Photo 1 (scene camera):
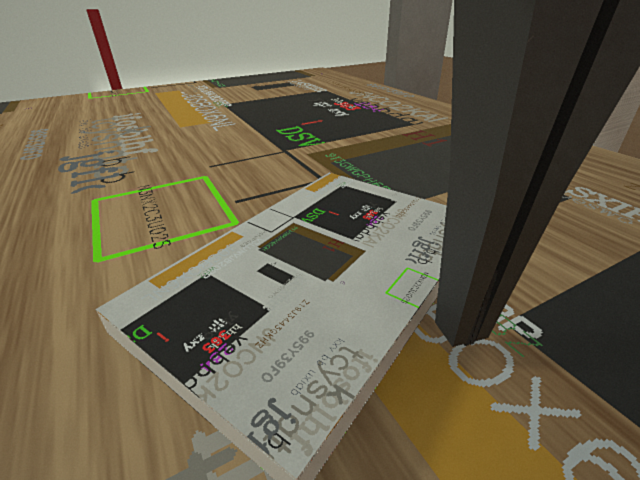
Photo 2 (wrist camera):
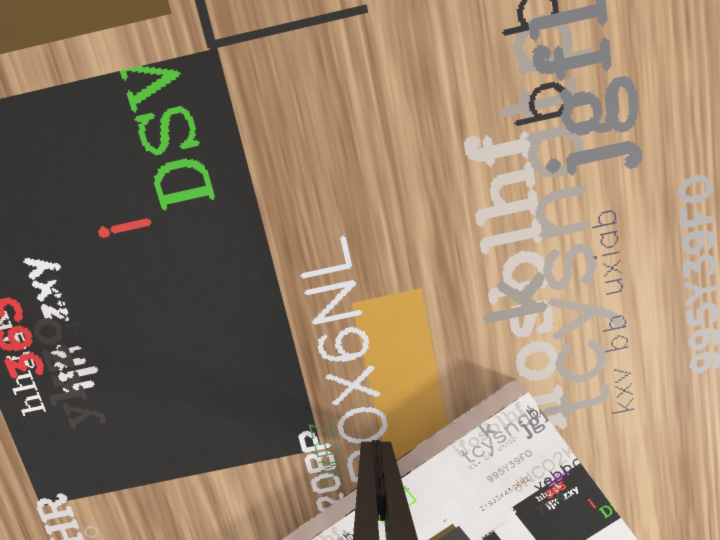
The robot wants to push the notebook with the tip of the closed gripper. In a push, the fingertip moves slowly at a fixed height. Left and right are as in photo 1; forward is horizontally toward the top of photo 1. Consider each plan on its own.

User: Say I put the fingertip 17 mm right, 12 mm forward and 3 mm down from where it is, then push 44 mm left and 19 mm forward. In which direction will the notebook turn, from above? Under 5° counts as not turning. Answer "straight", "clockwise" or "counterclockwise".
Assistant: straight

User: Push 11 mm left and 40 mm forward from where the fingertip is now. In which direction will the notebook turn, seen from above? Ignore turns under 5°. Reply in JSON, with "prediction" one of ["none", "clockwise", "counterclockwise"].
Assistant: {"prediction": "counterclockwise"}

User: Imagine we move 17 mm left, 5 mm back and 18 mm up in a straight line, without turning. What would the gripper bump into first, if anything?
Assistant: Nothing

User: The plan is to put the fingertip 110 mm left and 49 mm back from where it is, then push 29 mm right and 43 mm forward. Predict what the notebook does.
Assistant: It slides along with almost no turn.

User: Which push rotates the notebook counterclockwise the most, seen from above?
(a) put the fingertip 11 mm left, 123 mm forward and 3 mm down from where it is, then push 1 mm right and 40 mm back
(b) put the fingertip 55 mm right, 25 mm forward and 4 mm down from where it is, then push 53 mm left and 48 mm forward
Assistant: (b)

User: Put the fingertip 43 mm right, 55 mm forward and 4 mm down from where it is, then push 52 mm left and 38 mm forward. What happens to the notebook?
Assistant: It slides, and turns counterclockwise by about 25° (seen from above).

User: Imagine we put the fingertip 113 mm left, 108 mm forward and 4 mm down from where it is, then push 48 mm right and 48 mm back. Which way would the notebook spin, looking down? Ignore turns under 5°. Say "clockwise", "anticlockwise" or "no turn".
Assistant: no turn

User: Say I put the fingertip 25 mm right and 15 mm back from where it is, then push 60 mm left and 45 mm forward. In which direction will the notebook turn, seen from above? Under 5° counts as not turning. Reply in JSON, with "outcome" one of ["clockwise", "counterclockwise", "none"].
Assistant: {"outcome": "none"}

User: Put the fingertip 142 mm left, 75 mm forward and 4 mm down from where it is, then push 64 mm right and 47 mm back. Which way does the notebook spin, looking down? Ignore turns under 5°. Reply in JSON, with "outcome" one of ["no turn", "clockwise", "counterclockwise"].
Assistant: {"outcome": "counterclockwise"}
